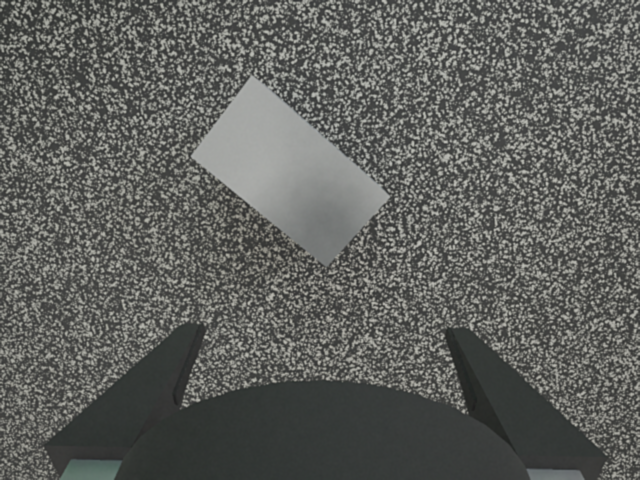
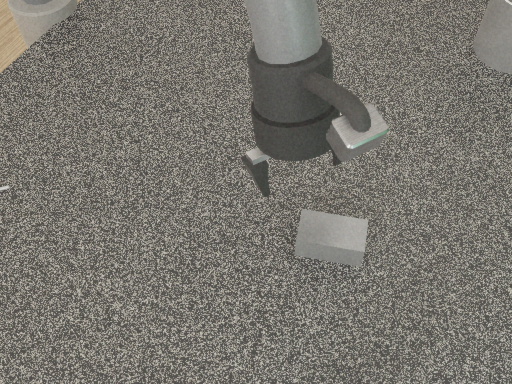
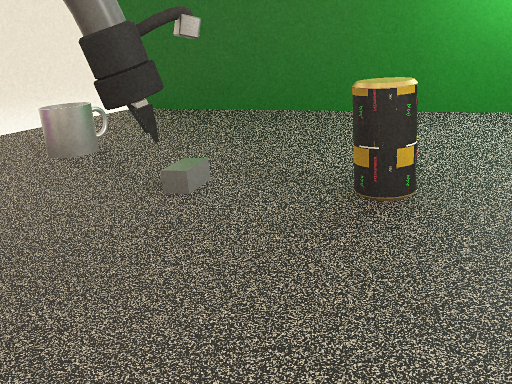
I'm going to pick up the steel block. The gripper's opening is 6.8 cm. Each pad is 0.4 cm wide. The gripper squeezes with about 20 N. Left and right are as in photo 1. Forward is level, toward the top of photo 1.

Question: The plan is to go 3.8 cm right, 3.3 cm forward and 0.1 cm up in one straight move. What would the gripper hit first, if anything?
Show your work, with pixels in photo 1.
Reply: Path of the gripper's tip: (324, 329) to (473, 214)
Height above the table: 7.1 cm to 7.2 cm
Nothing is in the way.
Answer: Nothing
